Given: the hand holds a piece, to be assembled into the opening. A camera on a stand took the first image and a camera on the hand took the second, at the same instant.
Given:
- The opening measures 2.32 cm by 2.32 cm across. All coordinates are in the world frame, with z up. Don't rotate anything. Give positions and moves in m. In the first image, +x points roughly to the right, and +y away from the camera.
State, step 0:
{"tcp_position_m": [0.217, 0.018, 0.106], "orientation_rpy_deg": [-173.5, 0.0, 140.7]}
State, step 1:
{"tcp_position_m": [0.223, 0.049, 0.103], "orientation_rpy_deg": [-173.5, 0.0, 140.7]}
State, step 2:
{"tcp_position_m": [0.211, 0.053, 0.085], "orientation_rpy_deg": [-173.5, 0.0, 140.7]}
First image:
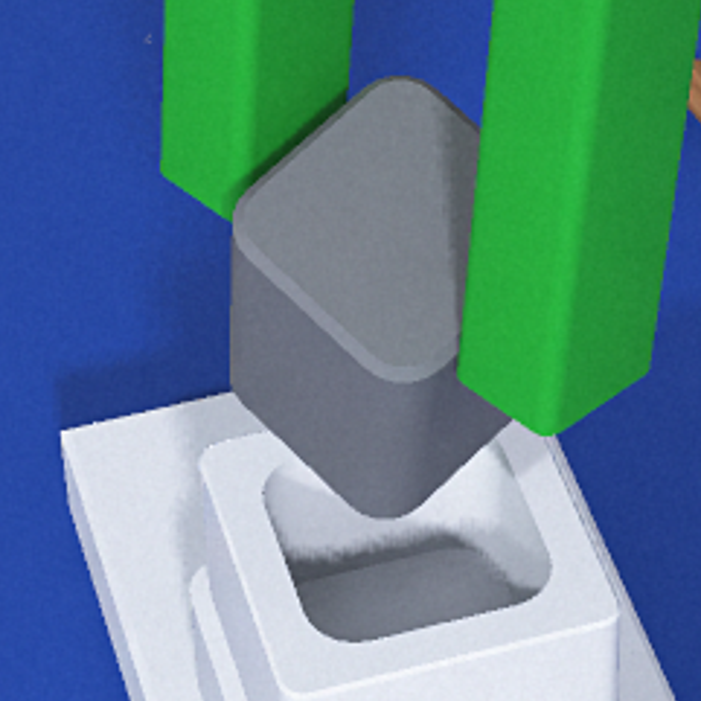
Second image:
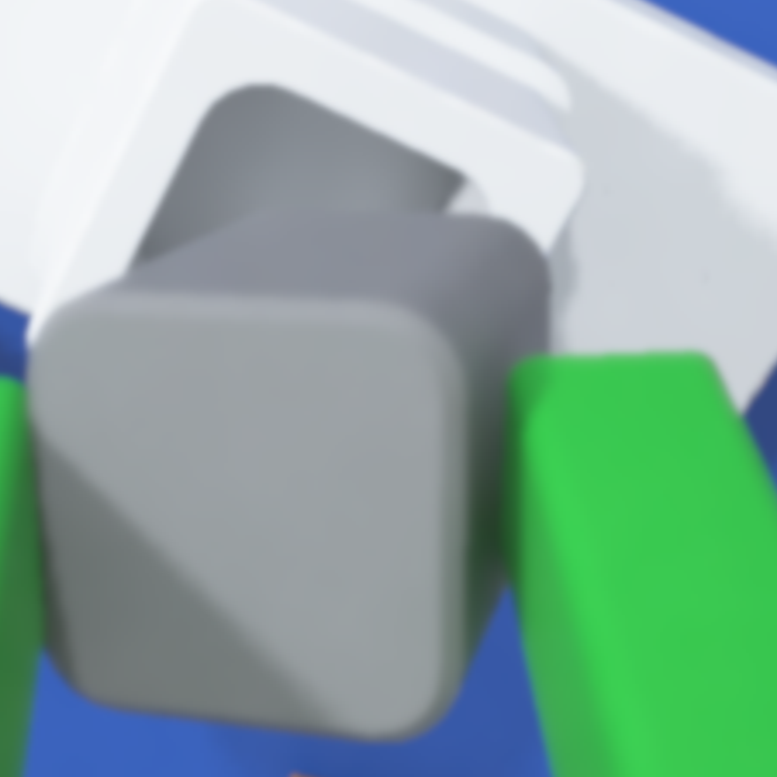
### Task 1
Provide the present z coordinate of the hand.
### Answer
0.085
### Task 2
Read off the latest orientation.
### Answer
[-173.5, 0.0, 140.7]
